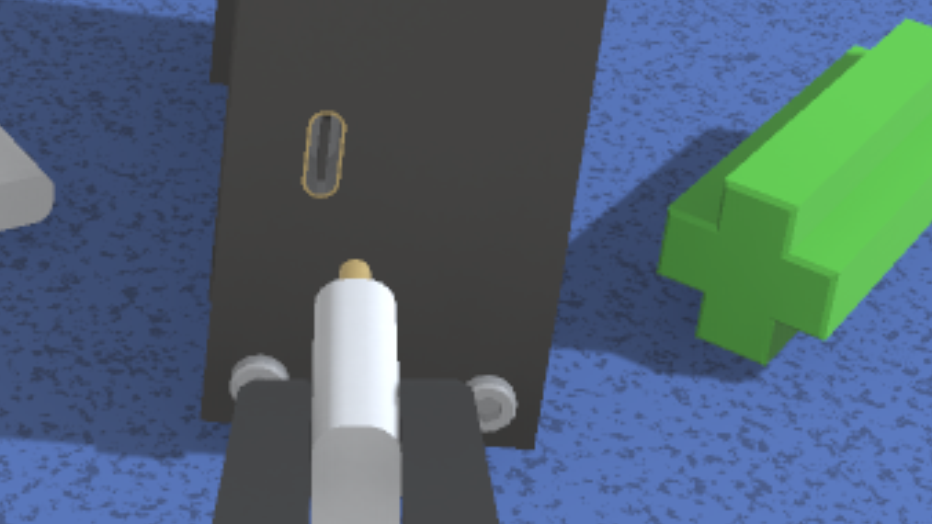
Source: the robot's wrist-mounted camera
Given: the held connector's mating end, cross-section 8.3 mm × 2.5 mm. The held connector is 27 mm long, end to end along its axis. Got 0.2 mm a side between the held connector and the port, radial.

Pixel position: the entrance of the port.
[323, 154]
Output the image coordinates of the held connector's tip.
[354, 302]
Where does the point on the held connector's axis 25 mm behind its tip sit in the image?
[355, 484]
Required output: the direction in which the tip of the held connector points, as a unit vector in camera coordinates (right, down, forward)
[0.00, -0.37, 0.93]
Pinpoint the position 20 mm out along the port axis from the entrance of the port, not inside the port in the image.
[320, 265]
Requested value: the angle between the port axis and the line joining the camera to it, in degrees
29 deg
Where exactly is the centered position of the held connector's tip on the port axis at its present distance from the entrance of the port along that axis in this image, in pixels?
[318, 341]
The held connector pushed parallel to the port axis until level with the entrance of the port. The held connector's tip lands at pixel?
[354, 120]
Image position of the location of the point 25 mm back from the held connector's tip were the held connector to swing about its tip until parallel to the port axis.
[354, 492]
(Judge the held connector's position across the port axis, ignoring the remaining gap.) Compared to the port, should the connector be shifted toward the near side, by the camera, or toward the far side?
Toward the far side, 3.7 mm.
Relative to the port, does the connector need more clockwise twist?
Yes.
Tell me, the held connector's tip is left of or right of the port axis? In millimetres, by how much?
Right, 2.9 mm
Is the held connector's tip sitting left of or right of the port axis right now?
Right
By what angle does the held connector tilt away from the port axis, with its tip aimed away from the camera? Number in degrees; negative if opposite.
1
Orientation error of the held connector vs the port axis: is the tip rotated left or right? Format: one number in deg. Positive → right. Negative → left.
0
